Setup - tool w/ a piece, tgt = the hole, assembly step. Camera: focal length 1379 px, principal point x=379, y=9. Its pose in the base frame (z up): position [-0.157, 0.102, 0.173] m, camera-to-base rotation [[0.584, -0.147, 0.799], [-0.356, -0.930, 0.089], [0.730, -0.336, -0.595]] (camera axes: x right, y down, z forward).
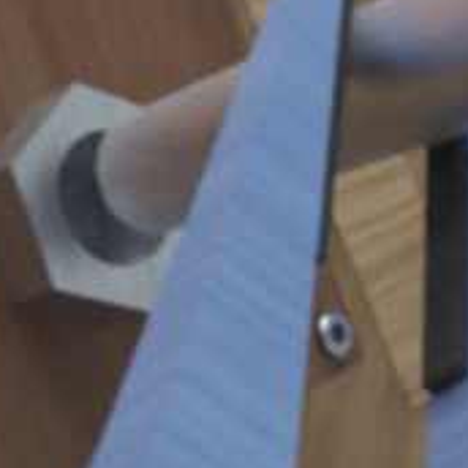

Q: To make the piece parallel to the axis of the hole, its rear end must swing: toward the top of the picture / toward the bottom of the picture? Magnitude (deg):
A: 0.7° up
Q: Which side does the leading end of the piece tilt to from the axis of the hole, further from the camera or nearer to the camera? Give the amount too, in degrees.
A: 7.6° further
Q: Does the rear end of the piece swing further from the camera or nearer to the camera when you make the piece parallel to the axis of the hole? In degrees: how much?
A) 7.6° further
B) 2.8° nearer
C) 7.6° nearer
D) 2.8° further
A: A
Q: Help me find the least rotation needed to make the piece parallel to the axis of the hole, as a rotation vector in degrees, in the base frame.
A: [-1, 8, 0]
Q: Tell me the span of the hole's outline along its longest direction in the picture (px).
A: 141
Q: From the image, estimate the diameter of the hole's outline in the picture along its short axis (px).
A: 109
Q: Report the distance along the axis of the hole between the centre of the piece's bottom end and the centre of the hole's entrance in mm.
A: 7.5 mm
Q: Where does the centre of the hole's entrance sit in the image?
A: x=116, y=197
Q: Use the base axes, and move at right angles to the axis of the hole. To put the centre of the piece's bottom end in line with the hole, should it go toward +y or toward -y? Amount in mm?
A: 1.1 mm -y
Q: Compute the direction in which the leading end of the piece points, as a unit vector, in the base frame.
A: [0.13, 0.02, -0.99]
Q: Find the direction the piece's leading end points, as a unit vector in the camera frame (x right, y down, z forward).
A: [-0.65, 0.30, 0.70]
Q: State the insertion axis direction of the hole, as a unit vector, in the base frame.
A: [0.00, 0.00, -1.00]
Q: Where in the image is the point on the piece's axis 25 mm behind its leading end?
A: x=280, y=121
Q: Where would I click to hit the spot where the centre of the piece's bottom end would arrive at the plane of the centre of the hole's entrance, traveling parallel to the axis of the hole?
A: x=112, y=189
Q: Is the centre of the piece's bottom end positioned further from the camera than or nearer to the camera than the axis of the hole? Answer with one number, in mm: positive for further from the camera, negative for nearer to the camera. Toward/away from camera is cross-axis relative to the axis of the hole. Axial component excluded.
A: -0.1
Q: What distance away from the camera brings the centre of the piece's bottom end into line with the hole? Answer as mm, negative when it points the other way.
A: +0.1
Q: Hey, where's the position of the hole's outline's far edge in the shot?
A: x=165, y=176
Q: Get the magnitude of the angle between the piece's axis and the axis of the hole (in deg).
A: 7.6
